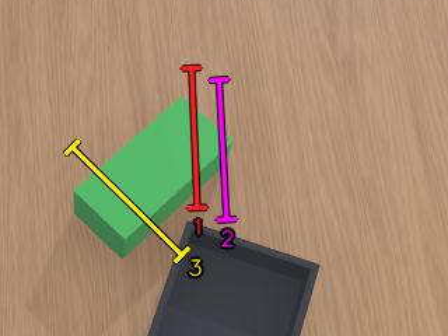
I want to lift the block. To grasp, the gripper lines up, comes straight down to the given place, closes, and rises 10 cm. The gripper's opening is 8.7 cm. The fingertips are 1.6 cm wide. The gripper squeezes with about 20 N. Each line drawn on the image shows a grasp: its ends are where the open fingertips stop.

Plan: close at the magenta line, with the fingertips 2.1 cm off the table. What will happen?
It slips out as the fingers close.
